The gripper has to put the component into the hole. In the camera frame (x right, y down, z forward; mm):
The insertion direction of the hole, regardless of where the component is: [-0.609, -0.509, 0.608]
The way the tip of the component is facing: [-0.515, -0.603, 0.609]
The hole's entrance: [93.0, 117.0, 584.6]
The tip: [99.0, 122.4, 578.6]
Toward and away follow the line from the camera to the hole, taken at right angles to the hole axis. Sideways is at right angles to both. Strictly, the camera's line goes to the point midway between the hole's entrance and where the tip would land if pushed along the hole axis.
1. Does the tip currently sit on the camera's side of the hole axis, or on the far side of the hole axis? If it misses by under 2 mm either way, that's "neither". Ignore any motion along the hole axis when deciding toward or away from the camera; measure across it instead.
neither
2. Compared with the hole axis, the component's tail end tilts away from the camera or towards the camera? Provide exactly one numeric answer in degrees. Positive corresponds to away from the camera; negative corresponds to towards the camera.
0
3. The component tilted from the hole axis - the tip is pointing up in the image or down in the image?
up
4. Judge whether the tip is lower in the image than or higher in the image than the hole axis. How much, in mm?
lower, 0.3 mm
